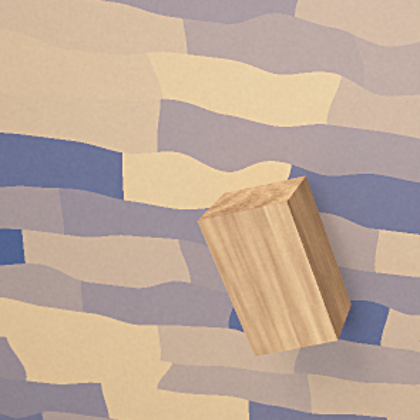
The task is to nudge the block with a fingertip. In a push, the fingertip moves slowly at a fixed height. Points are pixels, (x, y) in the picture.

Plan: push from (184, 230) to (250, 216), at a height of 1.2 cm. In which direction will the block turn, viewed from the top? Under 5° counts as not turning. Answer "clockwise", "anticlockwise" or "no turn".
clockwise
